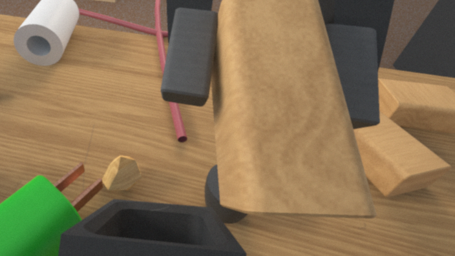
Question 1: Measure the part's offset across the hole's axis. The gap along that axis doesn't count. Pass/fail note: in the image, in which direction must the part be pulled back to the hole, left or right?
Left
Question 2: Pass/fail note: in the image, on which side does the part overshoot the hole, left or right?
Right
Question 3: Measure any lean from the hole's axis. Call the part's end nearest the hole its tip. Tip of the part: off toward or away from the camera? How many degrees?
Toward, 5.9°
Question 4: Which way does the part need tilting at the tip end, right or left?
Left
